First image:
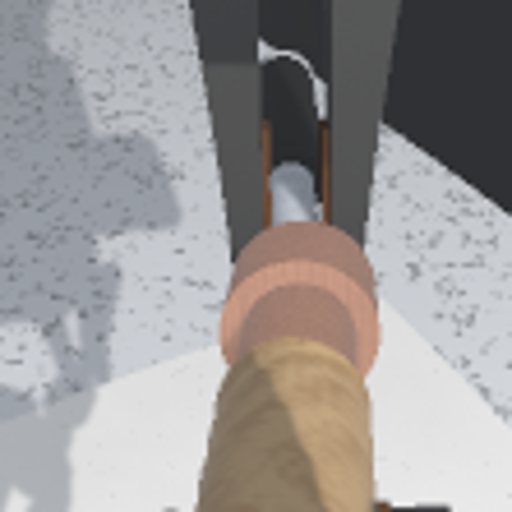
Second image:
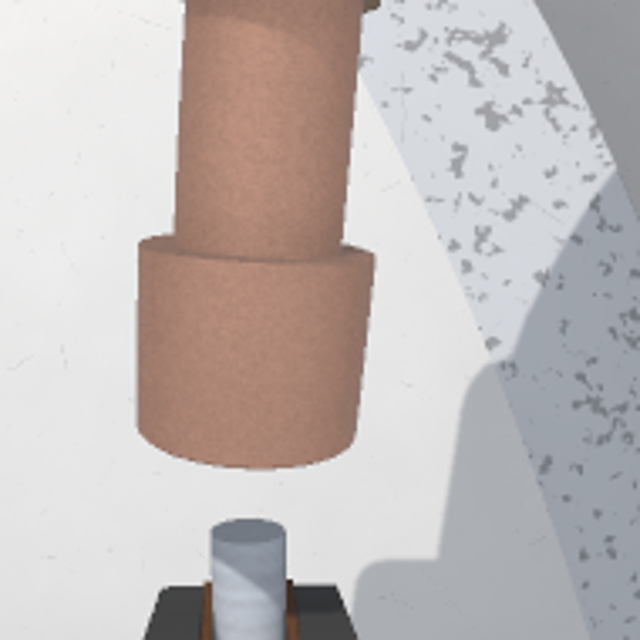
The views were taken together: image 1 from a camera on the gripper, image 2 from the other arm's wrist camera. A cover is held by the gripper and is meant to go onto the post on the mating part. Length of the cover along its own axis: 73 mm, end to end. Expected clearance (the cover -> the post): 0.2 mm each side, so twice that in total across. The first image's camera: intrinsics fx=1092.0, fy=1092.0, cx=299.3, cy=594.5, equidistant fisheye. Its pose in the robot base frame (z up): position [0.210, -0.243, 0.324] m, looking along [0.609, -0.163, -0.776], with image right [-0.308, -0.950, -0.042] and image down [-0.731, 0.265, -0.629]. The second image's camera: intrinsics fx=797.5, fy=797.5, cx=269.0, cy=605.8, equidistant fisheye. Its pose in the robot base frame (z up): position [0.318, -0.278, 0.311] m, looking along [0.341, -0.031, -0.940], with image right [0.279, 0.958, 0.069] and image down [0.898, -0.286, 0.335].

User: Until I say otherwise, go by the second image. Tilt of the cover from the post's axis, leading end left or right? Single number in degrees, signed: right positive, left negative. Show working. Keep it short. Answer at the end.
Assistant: Leading end at (246, 427)
30 mm back along its center line: (268, 84)
If it were straight, that would be at (241, 91)
The difference has a component of 25.9 px right
At about 12.31 px/mm, that's 25.9 / 12.31 = 2.1 mm
Its tail end leans asin(2.1 / 30) = 4° that way, so its leading end points left
Answer: -4
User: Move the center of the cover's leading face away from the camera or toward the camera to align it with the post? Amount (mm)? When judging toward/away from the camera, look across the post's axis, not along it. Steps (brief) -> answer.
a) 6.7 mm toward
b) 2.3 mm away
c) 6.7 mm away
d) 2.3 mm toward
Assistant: The second image: leading end at (246, 427), post at (247, 530)
The first image: leading end at (303, 288), post at (300, 287)
Let g be the gap along the axis, d the offset away from the second image's camera, and s the offset to the right in the second image
s ≈ 0.1 mm
In the second image it looks 9.3 mm out along the axis: 0.94 g + 0.34 d = 9.3
In the first image it looks 0.2 mm out along the axis: 0.49 g + 0.87 d - 0.06 s = 0.2
Solving: g = 12.3 mm, d = -6.7 mm
Answer: c
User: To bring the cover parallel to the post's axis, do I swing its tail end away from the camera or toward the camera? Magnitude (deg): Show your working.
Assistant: If it were straight, the cover would be seen about 78° from end-on
It's seen about 69° from end-on
Its tail end leans 78 - 69 = 9° toward the camera, so its leading end points away from the camera
Answer: away, 9 degrees
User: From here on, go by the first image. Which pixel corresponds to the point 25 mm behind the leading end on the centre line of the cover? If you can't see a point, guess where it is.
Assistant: (297, 366)
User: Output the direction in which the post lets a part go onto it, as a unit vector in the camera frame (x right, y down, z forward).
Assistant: [-0.04, -0.71, 0.70]
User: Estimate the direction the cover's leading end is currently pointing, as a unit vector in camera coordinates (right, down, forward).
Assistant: [0.03, -0.60, 0.80]
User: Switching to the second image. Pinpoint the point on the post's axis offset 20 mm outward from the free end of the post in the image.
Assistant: (244, 334)
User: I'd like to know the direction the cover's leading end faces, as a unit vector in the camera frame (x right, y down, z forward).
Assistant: [-0.07, 0.83, 0.55]
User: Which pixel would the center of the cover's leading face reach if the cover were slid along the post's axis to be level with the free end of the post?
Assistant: (248, 554)
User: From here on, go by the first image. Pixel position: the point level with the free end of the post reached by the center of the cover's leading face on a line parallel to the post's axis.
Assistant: (299, 247)
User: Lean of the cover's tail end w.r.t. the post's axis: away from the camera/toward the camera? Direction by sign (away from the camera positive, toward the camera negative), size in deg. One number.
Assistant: -9
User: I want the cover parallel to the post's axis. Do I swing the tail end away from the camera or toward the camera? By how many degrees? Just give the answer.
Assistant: away, 9 degrees
